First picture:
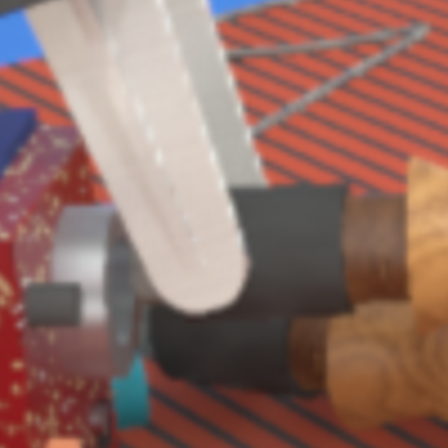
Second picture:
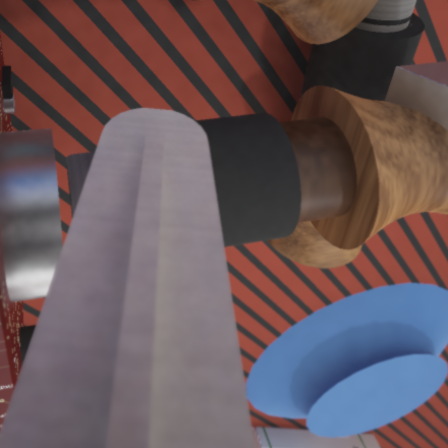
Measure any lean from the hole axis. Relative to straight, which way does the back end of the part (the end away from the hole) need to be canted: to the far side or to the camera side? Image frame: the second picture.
Far side
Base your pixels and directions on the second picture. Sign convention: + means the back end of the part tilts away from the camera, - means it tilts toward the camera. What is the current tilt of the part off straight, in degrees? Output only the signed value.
-1.5
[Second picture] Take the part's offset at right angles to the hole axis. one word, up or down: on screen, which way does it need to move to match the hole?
down
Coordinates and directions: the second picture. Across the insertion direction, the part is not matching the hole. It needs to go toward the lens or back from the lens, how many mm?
Back from the lens, 7.3 mm.
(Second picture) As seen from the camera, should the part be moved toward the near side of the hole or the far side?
far
